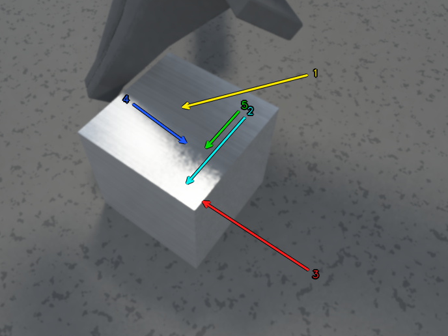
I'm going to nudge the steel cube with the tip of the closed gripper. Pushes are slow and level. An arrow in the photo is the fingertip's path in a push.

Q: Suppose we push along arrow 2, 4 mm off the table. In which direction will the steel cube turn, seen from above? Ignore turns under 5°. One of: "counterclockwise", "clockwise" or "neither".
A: neither
